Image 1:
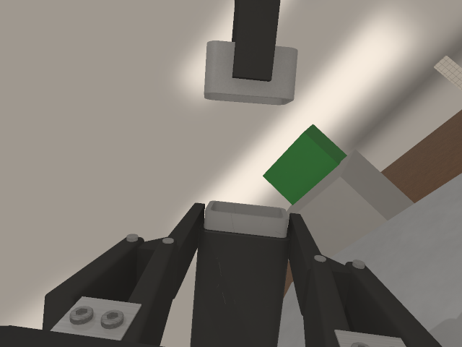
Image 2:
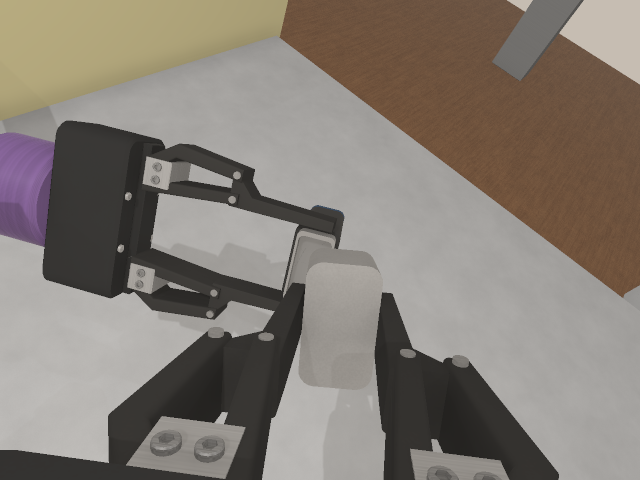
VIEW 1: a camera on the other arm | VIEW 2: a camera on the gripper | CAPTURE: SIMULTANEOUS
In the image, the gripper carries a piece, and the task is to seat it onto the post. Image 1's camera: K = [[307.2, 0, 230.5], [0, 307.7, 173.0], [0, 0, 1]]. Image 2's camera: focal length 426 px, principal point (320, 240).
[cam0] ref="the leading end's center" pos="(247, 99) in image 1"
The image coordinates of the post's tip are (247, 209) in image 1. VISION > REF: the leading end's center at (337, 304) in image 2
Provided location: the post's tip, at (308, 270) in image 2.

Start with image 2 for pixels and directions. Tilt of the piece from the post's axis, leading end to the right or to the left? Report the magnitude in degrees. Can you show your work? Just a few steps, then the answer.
Leading end at (337, 304)
20 mm back along its center line: (339, 320)
If it were straight, that would be at (335, 321)
The difference has a component of 3.0 px to the right
At about 2.4 px/mm, that's 3.0 / 2.4 = 1.2 mm
Its rear end leans asin(1.2 / 20) = 3° that way, so its leading end points to the left
Answer: Left, 3°
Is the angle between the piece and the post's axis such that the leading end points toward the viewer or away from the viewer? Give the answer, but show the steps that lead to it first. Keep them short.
Leading end at (337, 304)
20 mm back along its center line: (339, 320)
If it were straight, that would be at (335, 321)
The difference has a component of 1.3 px toward the viewer
At about 2.25 px/mm, that's 1.3 / 2.25 = 0.6 mm
Its rear end leans asin(0.6 / 20) = 2° that way, so its leading end points away from the viewer
Answer: Away
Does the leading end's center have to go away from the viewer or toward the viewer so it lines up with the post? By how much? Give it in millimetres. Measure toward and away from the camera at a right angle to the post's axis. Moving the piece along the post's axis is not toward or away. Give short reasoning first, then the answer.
Image 2: leading end at (337, 304), post at (308, 270)
Image 1: leading end at (247, 99), post at (247, 209)
Let g be the gap along the axis, d the offset away from image 2's camera, and s the offset to the right in image 2
s ≈ 19.5 mm
In image 2 it looks 9.6 mm out along the axis: 0.29 g + 0.95 d - 0.12 s = 9.6
In image 1 it looks 66.1 mm out along the axis: 0.96 g + 0.27 s = 66.1
Solving: g = 63.4 mm, d = -6.8 mm
Answer: Away, 6.8 mm
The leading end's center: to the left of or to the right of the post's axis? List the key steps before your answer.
Leading end at (337, 304), post at (308, 270)
Gap along the axis ≈ 63.2 mm
Pushed straight on, it lands at (342, 268)
Its miss has a component of 32.0 px to the right
Scale that way ≈ 1.64 px/mm
Offset = 32.0 / 1.64 = 19.5 mm
Answer: Right
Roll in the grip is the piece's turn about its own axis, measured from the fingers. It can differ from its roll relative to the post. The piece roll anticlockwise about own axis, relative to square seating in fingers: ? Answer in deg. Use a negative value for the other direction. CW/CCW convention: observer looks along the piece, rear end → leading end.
0
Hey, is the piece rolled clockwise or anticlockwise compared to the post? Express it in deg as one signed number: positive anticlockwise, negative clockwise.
9
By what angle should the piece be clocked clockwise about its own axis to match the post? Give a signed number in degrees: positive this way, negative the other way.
9
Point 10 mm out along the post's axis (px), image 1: (248, 192)
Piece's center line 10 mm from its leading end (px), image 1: (248, 82)
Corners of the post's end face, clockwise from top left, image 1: (210, 200), (285, 208), (289, 219), (204, 210)
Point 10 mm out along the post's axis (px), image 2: (306, 274)
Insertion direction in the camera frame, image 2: [0.08, -0.20, 0.98]
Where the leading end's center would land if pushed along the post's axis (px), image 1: (237, 200)
